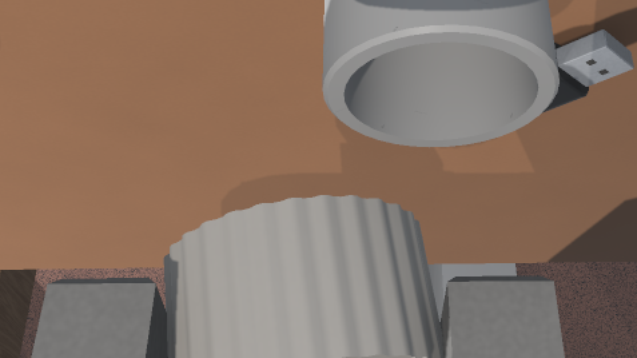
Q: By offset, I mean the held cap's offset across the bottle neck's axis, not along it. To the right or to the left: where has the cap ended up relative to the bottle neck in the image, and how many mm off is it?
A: To the left, 16.7 mm
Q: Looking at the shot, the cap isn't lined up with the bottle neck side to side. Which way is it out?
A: Left
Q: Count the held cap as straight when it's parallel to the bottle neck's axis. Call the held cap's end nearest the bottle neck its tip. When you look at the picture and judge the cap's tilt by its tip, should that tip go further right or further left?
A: The tip should go further right.
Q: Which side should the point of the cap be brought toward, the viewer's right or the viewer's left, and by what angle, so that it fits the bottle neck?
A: The viewer's right, 9°
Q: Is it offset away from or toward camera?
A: Away
